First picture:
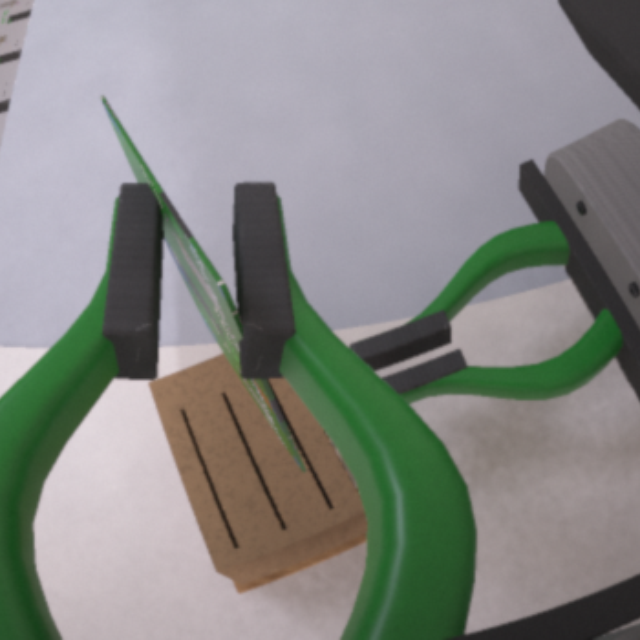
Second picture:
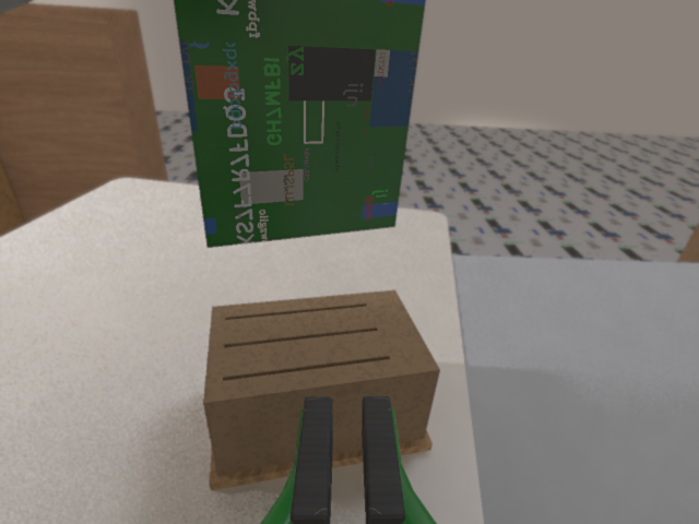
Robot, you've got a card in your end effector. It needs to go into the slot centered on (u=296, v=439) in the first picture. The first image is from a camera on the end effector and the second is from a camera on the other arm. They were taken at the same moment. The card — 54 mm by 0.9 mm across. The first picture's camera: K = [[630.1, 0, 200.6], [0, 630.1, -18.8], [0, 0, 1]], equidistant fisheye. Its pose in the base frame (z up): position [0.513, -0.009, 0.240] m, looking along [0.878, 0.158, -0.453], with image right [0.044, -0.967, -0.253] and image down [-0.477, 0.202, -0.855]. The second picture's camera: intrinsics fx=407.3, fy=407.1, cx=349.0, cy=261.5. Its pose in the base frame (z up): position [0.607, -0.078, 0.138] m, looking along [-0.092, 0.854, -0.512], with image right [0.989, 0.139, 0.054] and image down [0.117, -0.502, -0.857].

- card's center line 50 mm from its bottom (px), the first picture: (203, 294)
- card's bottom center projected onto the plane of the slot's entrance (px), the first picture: (279, 446)
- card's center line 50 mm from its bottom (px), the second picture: (310, 32)
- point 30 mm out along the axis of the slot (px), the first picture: (281, 406)
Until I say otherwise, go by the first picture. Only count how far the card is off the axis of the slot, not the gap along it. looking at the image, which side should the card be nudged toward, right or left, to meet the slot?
right
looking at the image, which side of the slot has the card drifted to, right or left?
left
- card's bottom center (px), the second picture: (307, 236)
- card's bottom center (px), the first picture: (251, 393)
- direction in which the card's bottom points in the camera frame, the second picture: [-0.06, 0.85, 0.52]
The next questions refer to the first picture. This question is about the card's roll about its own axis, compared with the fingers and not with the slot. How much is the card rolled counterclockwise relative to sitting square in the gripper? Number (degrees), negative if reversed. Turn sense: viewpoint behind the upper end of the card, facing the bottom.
+25
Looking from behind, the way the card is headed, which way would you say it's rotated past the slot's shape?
Counterclockwise.
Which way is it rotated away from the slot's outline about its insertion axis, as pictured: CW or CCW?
CCW
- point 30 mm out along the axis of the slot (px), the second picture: (310, 292)
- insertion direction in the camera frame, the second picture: [-0.05, 0.86, 0.51]
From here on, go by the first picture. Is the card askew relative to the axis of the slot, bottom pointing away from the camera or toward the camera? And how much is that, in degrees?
0°
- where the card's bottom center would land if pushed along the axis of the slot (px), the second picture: (307, 355)
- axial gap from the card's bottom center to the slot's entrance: 45.2 mm
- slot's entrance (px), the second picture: (309, 367)
